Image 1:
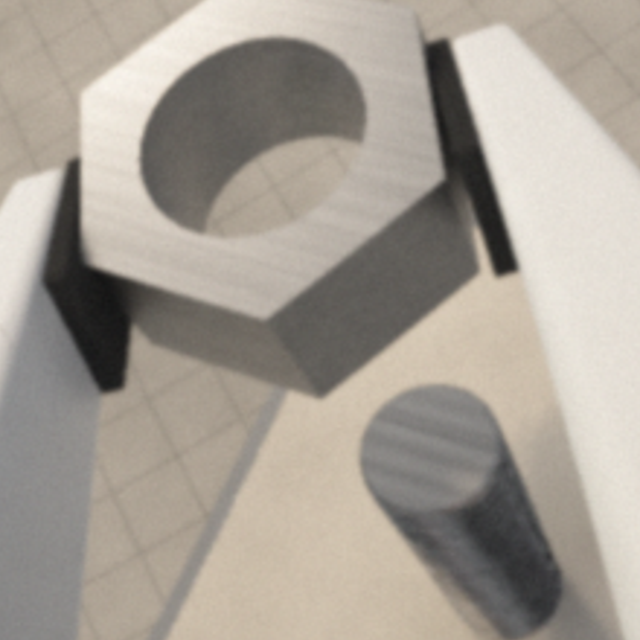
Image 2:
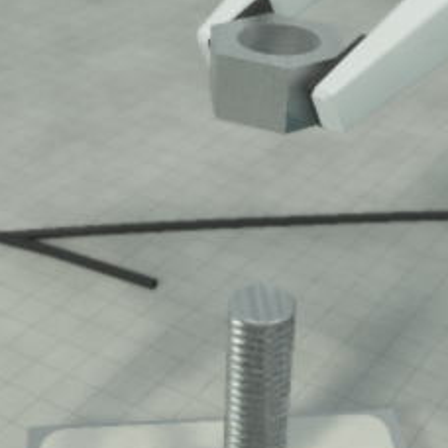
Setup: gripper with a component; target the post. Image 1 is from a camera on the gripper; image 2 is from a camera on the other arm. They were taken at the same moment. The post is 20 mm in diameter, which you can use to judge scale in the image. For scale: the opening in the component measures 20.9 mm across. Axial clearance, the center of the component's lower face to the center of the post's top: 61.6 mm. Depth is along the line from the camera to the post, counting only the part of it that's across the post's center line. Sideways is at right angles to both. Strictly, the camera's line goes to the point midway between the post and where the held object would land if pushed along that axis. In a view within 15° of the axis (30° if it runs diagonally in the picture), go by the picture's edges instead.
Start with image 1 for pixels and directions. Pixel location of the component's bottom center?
(305, 228)
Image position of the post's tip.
(428, 447)
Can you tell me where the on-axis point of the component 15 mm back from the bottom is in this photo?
(257, 145)
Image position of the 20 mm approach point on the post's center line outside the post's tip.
(394, 388)
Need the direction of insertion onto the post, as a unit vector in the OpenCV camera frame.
[0.32, 0.61, 0.73]
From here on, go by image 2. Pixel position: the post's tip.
(262, 302)
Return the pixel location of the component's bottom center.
(275, 102)
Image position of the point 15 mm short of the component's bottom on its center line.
(278, 46)
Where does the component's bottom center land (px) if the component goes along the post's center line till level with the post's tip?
(264, 299)
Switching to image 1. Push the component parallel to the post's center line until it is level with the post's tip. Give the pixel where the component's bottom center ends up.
(433, 455)
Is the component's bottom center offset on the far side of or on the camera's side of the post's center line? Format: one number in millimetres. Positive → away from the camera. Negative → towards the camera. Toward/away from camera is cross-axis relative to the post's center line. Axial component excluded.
-1
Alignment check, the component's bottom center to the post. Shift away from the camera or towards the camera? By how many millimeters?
away, 1 mm
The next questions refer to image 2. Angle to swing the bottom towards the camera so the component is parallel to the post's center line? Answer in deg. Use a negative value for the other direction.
0
